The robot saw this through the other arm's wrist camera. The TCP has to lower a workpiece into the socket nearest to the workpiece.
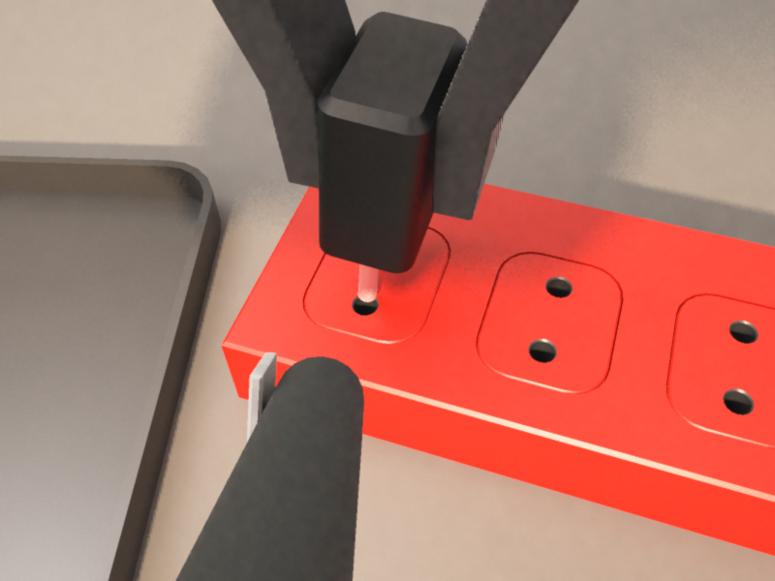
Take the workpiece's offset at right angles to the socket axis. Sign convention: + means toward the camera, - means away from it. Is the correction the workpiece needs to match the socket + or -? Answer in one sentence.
The correction is +.
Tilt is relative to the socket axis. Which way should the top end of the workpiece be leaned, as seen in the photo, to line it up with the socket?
Left
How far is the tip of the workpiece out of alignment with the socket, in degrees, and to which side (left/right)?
4.8 degrees, left
